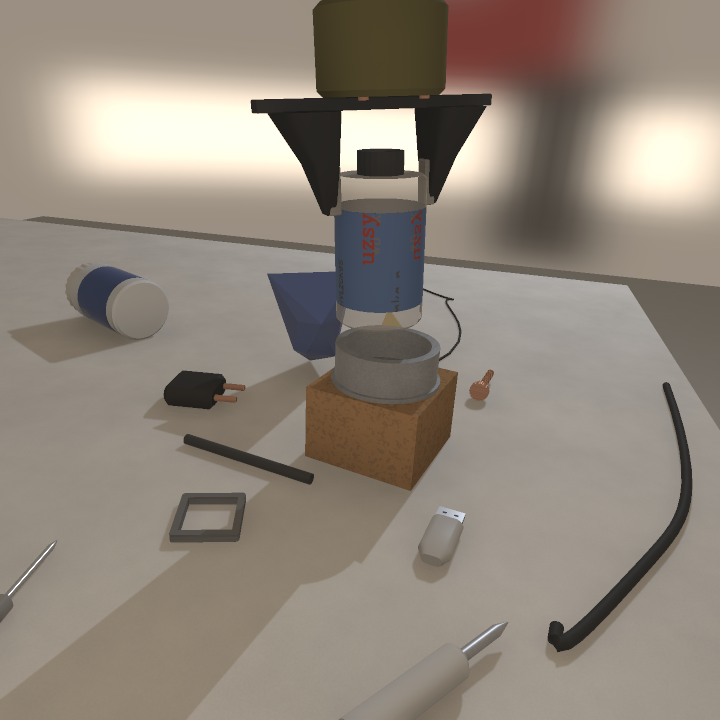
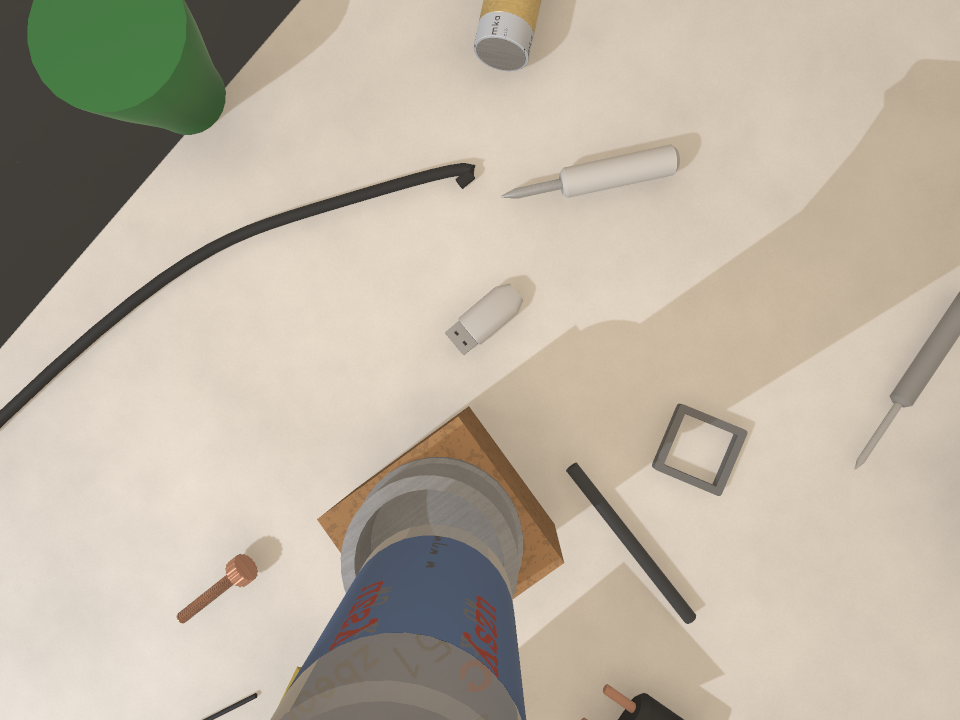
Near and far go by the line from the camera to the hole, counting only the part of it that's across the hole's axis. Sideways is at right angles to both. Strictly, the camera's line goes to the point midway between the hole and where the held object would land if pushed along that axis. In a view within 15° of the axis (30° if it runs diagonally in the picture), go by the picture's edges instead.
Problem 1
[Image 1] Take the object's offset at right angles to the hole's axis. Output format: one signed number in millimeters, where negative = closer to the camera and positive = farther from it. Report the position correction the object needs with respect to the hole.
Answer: -3.0
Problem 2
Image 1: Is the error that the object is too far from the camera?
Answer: Yes
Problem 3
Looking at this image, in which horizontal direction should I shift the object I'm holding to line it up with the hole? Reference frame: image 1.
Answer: To the right.
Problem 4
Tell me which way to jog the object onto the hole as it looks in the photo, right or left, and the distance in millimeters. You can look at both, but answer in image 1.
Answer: Right, 6.3 millimeters
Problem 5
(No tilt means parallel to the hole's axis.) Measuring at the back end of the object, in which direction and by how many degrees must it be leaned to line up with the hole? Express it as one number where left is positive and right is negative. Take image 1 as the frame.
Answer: -3°
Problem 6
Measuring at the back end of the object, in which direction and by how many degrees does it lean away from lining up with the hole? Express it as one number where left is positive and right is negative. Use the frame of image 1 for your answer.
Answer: +3°
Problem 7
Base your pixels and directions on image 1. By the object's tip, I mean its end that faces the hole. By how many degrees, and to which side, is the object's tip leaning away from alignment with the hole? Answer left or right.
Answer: 3 degrees, right
